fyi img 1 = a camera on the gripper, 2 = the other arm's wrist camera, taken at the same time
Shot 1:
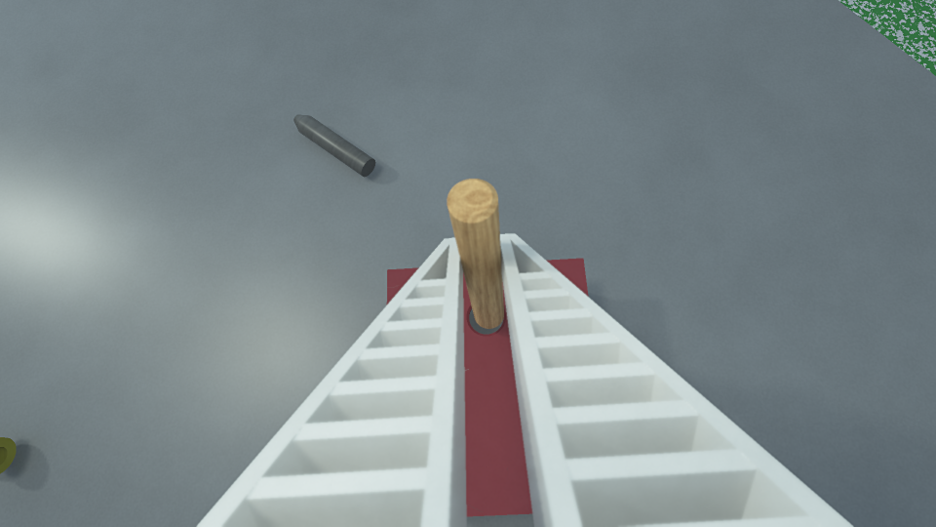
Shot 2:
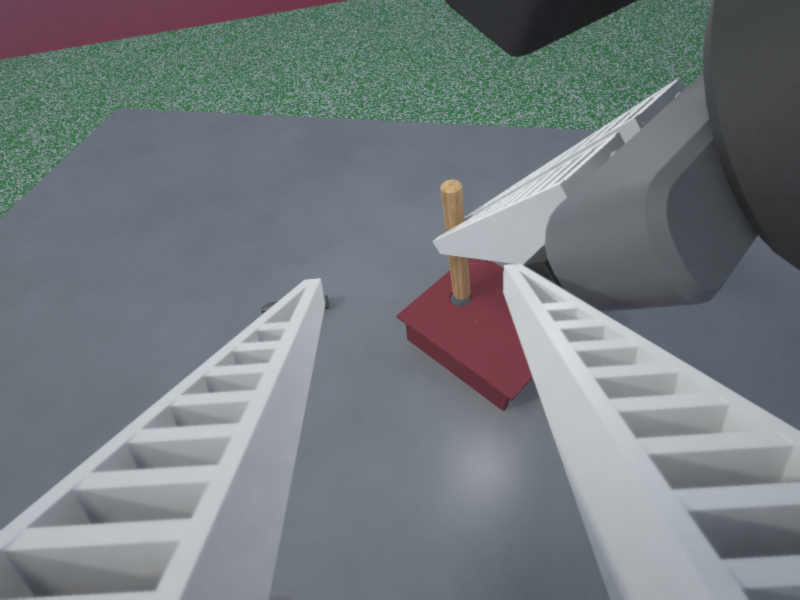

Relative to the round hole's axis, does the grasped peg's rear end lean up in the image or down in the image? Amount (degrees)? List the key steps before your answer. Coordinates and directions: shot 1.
Tip at (489, 315)
50 mm back along its center line: (476, 229)
If it were straight, that would be at (487, 255)
The difference has a component of 26.6 px up in the image
At about 5.4 px/mm, that's 26.6 / 5.4 = 4.9 mm
Its rear end leans asin(4.9 / 50) = 6° that way, so its tip points down in the image
Final answer: 6 deg up
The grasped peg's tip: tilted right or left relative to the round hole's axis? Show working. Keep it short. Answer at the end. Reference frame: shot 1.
Tip at (489, 315)
50 mm back along its center line: (476, 229)
If it were straight, that would be at (487, 255)
The difference has a component of 10.3 px left
At about 5.75 px/mm, that's 10.3 / 5.75 = 1.8 mm
Its rear end leans asin(1.8 / 50) = 2° that way, so its tip points right
Final answer: right
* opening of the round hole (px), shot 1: (486, 316)
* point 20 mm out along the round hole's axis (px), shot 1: (485, 299)
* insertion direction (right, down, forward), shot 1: [0.05, 0.31, 0.95]
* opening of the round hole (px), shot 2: (460, 297)
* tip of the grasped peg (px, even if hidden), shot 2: (461, 294)
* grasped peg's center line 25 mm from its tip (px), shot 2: (457, 254)
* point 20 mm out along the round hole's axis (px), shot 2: (461, 267)
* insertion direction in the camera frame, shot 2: [0.07, 0.64, 0.76]
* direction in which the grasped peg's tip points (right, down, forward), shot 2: [0.16, 0.67, 0.72]
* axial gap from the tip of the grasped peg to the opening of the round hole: 1.7 mm
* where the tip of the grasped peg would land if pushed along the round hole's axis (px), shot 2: (461, 296)
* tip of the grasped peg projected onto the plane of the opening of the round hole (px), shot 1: (489, 316)
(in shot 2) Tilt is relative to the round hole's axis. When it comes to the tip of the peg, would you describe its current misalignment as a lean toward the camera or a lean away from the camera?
Toward
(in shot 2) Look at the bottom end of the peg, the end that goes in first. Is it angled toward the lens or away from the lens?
toward
